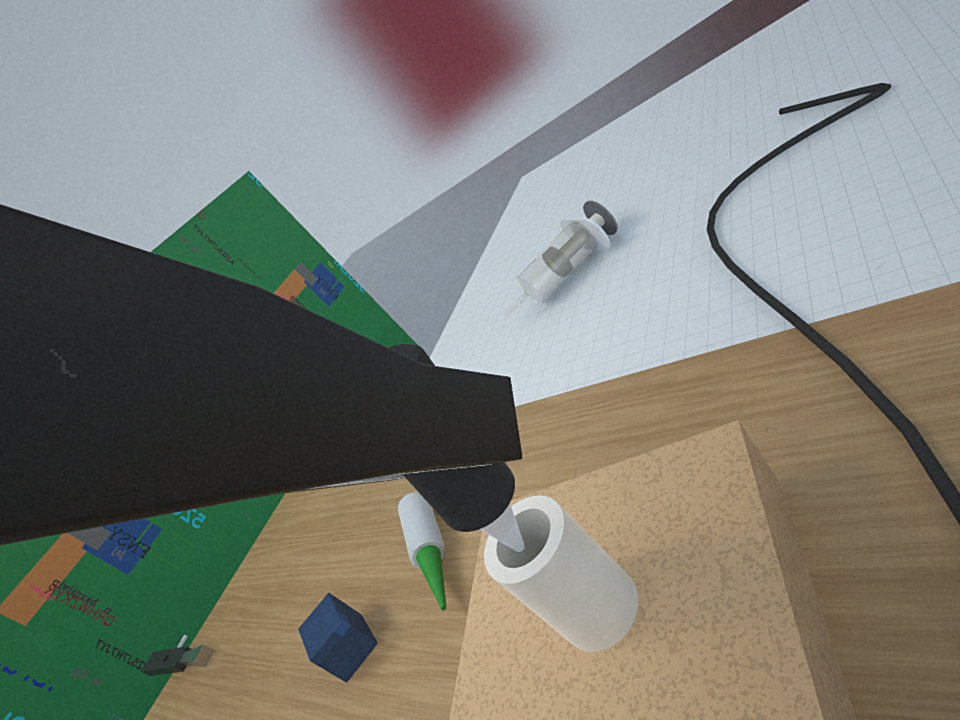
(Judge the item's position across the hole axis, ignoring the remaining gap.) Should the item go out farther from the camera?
Yes

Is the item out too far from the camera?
No

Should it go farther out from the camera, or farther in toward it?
Farther out from the camera, 1.9 mm.

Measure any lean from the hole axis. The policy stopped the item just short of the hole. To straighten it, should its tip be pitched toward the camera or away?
Its tip should be pitched toward the camera.

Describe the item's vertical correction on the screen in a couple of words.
Move it up

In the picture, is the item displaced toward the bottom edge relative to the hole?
Yes

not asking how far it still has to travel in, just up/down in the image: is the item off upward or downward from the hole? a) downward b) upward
a

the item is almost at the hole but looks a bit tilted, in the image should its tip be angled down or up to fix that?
its tip should be angled up.

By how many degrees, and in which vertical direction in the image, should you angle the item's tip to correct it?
6° up
